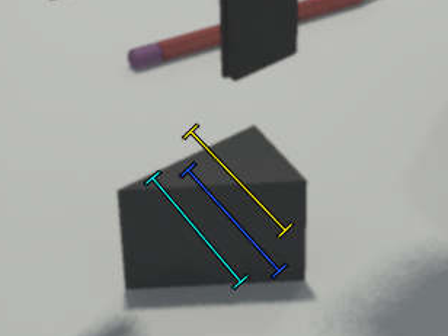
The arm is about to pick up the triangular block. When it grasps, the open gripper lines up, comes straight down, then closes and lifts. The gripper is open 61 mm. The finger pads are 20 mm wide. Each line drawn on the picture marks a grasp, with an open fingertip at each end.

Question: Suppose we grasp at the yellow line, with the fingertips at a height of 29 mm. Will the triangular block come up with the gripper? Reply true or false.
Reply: true
